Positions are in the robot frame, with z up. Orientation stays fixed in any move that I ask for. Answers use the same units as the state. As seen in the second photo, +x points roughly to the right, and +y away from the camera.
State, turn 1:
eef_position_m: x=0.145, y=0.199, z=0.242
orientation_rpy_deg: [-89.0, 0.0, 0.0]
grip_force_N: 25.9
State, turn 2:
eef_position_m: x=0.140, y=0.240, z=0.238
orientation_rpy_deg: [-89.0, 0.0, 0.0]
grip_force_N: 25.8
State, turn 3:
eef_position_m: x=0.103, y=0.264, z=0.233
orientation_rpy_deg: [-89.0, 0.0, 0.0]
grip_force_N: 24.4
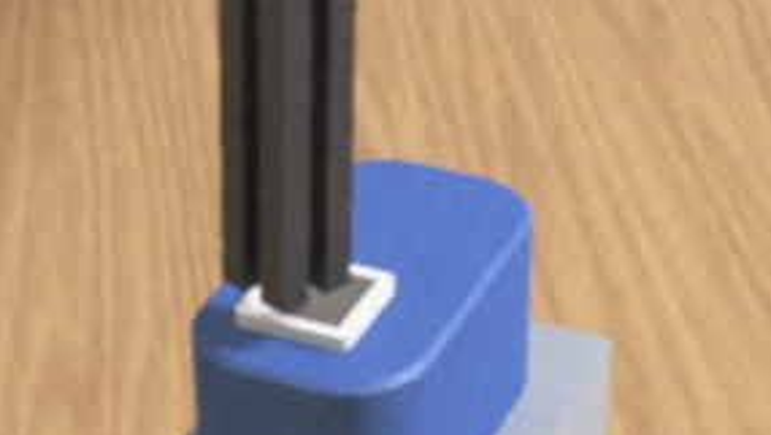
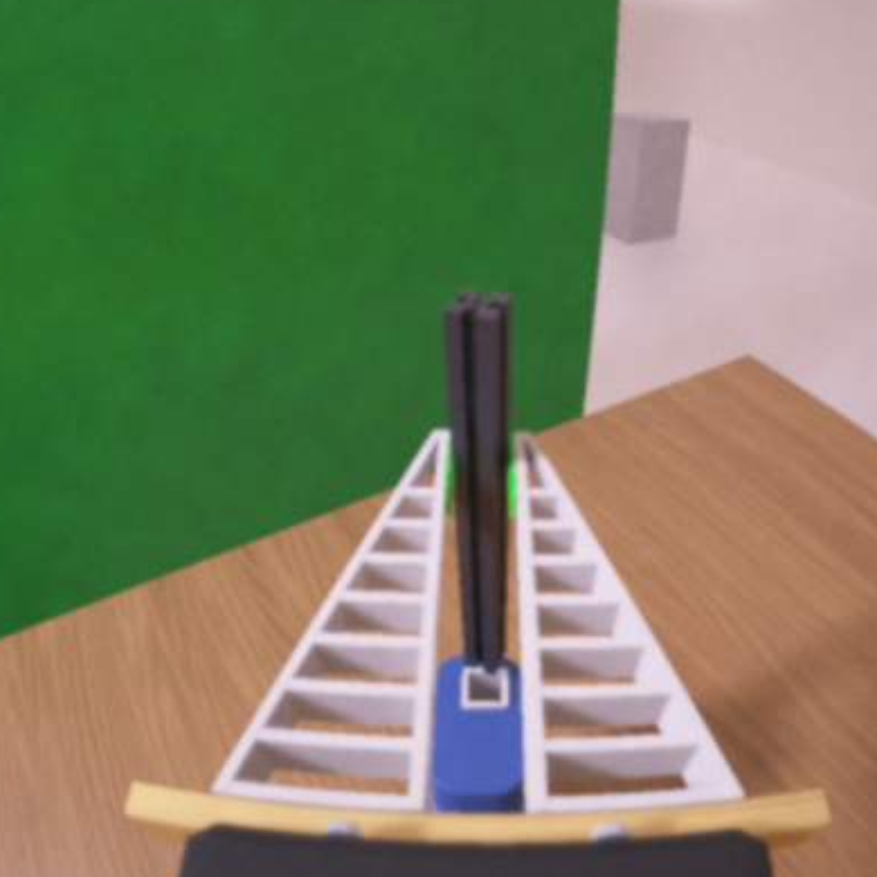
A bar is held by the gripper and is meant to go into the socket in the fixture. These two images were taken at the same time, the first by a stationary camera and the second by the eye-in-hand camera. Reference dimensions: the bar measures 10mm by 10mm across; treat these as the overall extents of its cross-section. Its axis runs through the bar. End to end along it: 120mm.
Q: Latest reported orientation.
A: [-89.0, 0.0, 0.0]

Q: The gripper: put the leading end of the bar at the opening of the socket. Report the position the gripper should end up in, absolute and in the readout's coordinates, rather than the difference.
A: x=0.103, y=0.257, z=0.227
